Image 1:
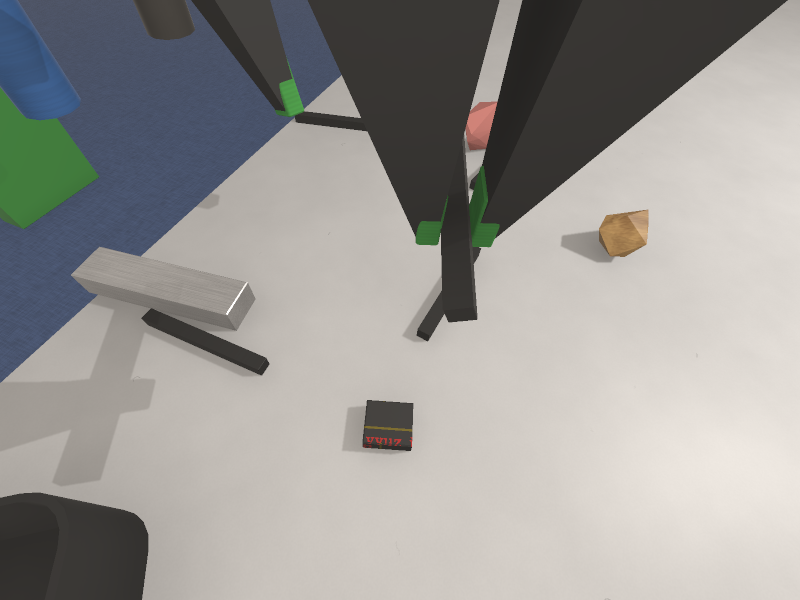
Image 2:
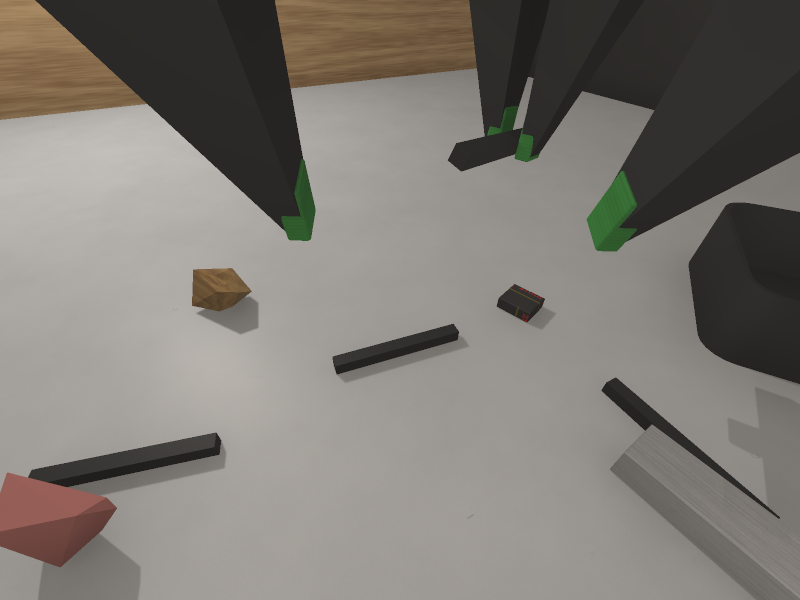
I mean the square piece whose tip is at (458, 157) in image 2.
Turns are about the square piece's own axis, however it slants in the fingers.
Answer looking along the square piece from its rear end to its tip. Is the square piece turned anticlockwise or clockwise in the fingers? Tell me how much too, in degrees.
anticlockwise, 20°
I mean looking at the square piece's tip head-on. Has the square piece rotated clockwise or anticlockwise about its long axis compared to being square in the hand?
clockwise
